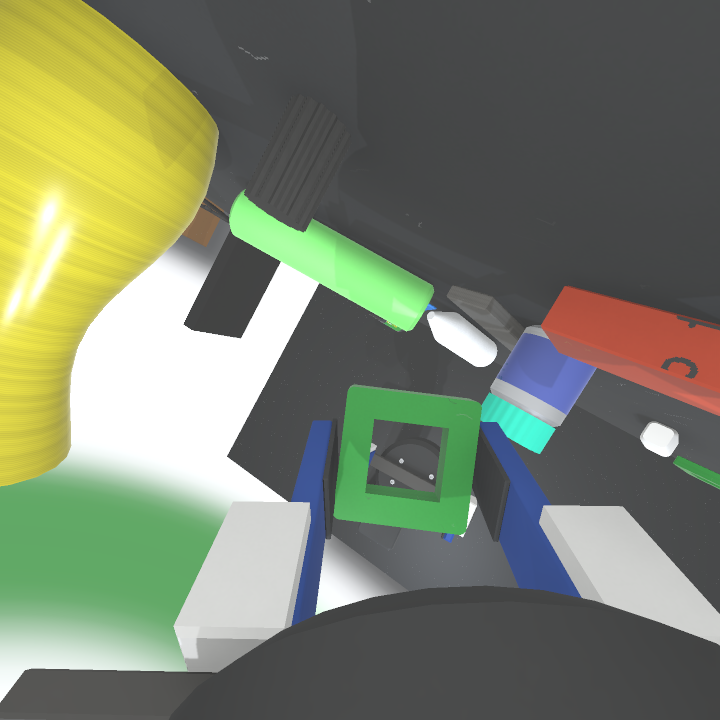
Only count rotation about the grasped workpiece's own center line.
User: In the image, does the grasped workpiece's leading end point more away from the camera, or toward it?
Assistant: Away
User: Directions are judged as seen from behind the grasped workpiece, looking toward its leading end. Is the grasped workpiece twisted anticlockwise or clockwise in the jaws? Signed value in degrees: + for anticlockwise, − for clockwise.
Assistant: -6.6
